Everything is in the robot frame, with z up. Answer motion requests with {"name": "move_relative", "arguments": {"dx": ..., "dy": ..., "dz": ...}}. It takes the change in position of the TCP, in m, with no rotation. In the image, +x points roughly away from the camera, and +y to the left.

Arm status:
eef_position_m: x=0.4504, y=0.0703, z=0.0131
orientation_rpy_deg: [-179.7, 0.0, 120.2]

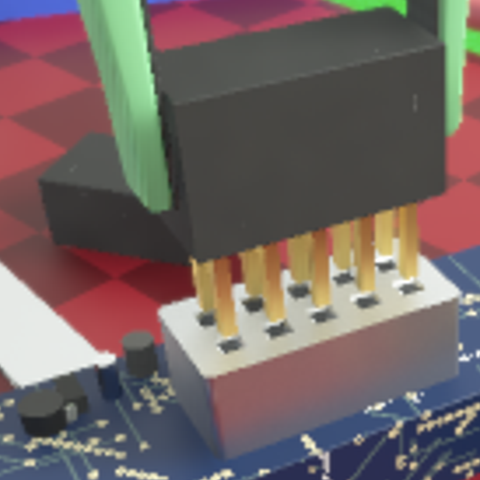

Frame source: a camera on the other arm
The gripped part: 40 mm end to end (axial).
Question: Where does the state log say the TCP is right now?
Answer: x=0.4504, y=0.0703, z=0.0131
